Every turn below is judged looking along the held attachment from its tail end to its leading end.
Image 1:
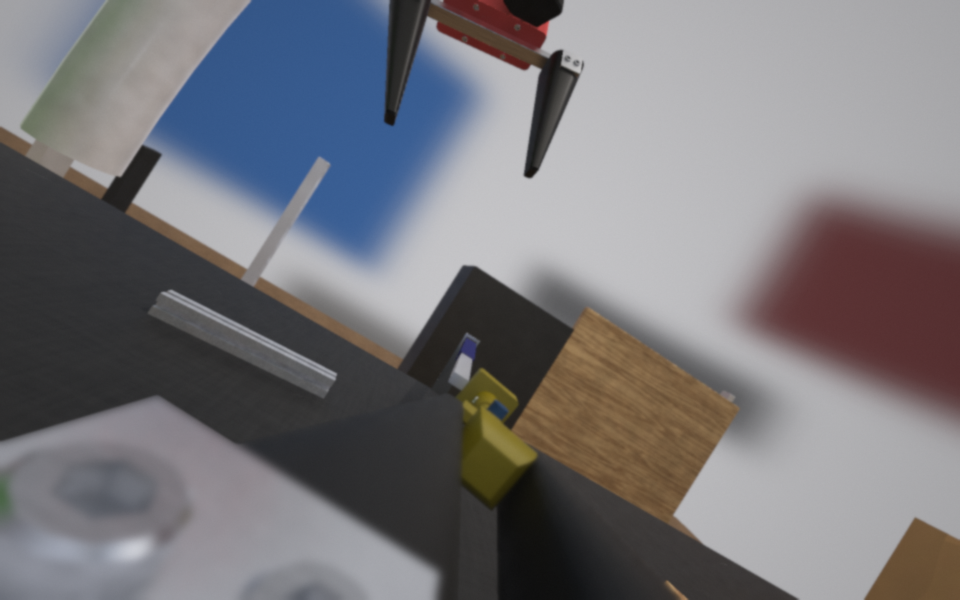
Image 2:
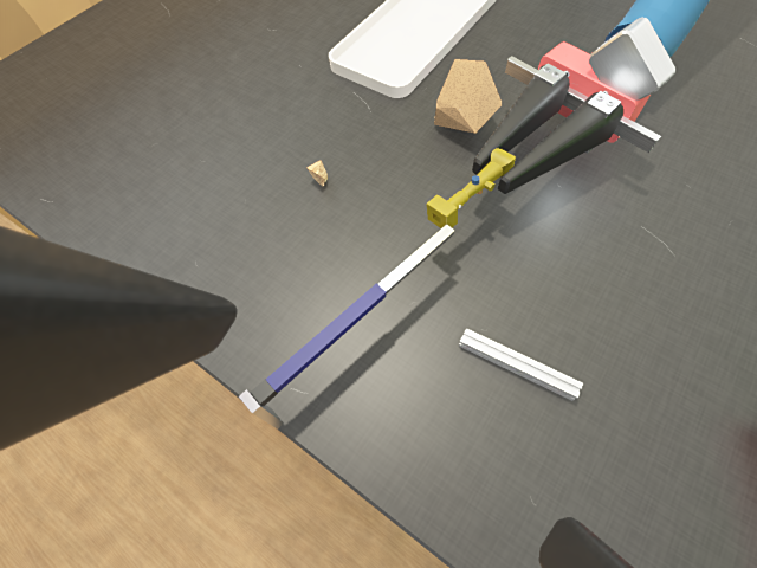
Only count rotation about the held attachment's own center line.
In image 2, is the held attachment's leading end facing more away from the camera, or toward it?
Toward
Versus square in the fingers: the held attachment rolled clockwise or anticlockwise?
Clockwise
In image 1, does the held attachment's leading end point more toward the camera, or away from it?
Away
